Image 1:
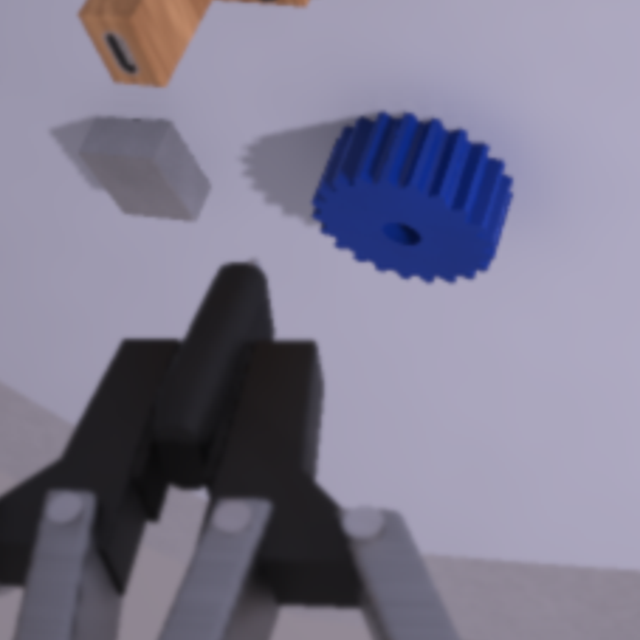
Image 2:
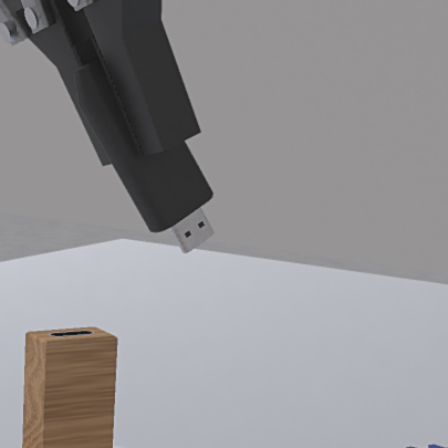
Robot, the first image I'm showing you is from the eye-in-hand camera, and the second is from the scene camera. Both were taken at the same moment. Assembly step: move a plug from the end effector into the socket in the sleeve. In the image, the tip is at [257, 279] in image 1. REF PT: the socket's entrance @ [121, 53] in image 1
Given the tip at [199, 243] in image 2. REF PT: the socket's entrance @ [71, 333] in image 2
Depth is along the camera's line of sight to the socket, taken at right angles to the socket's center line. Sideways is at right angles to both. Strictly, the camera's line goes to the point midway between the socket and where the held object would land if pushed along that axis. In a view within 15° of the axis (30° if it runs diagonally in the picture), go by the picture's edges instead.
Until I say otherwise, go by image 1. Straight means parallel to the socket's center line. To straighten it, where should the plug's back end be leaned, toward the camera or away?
It should be leaned away from the camera.
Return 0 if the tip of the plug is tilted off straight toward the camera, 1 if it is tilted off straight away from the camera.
1
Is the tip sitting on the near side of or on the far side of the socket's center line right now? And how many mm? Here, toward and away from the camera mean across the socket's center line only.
22.8 mm to the far side
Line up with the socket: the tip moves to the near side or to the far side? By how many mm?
22.8 mm to the near side
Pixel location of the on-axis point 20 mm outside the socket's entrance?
[59, 168]
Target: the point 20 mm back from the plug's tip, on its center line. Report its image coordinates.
[225, 352]
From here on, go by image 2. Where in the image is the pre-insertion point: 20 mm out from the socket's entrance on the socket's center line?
[75, 227]
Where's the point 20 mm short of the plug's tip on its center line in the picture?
[152, 159]
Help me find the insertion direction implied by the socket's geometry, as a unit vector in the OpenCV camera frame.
[-0.02, 0.96, 0.27]
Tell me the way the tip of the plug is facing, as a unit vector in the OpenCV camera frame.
[0.51, 0.83, 0.24]
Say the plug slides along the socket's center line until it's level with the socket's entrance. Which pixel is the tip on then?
[195, 305]
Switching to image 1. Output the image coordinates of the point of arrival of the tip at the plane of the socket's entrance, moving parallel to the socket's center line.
[284, 211]
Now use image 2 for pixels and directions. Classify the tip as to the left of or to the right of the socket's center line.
right
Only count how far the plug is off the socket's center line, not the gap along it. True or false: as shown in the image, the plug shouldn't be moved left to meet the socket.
False
